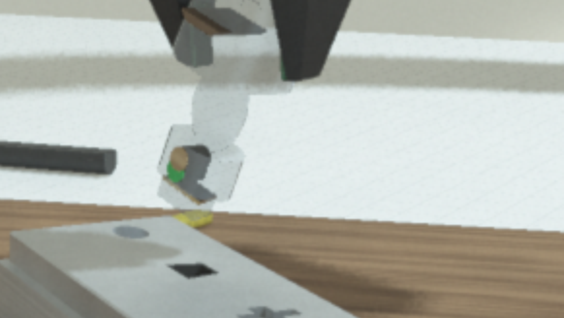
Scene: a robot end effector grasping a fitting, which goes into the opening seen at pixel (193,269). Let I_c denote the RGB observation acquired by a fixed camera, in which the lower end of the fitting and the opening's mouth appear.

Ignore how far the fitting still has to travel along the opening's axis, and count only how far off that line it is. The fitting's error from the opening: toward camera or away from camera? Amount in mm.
Away from camera, 14 mm.
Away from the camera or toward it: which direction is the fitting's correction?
Toward the camera.
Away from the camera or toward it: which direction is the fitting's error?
Away from the camera.
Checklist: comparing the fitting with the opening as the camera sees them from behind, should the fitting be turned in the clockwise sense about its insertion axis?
Yes
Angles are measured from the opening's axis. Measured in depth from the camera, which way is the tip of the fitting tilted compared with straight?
Away from the camera
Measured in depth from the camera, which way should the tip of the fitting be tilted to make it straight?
Toward the camera
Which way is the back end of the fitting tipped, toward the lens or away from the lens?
Toward the lens
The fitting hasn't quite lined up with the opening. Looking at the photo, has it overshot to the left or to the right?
It has overshot to the left.
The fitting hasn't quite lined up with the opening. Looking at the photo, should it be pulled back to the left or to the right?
It should be pulled back to the right.
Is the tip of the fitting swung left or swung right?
It's swung left.
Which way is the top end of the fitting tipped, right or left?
It's tipped right.
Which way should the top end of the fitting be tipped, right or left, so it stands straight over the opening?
It should be tipped left.
